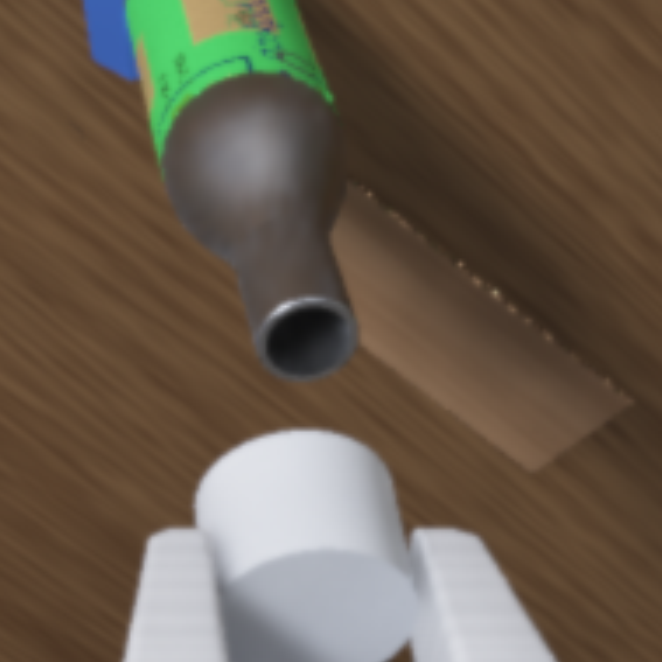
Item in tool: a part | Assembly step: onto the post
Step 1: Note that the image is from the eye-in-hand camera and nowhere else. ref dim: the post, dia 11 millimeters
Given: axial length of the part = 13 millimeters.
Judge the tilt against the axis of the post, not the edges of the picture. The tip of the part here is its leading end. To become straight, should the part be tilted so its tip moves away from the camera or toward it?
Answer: It should be tilted so its tip moves away from the camera.
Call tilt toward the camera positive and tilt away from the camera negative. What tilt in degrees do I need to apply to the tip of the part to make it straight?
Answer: -4°
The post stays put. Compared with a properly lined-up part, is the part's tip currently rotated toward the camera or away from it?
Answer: The tip is rotated 4° toward the camera.
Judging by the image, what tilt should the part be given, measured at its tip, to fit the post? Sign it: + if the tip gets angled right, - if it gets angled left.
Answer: -4°
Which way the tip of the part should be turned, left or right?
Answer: It should be turned to the left.
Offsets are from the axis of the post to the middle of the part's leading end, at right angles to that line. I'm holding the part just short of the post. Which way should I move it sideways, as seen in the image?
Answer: Right.
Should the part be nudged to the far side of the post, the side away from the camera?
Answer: Yes
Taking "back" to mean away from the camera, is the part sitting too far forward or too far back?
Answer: too far forward
